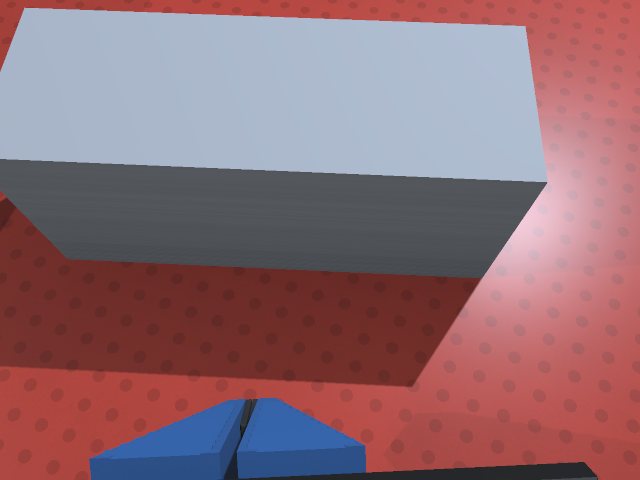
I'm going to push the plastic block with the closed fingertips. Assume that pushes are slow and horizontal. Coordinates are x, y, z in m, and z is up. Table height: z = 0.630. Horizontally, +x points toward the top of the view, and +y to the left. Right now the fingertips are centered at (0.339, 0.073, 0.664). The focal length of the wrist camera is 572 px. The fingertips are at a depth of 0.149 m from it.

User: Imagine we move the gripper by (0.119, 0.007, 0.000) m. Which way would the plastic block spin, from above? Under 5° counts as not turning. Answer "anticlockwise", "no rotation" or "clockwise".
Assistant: clockwise

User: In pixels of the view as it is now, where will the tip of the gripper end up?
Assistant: (250, 71)

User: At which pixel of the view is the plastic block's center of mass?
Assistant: (272, 154)

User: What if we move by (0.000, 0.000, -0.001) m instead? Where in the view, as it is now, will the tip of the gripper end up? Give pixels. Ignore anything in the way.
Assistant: (253, 423)

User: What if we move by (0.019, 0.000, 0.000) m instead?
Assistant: (256, 352)

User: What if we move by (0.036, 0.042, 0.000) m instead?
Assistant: (113, 292)

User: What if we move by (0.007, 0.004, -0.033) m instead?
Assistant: (253, 415)
